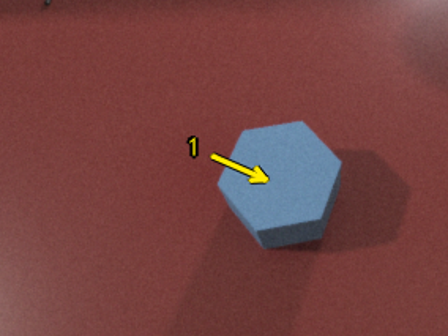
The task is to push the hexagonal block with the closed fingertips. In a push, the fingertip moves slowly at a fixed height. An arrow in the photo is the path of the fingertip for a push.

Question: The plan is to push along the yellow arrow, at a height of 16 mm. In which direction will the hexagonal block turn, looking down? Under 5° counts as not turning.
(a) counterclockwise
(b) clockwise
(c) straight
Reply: c
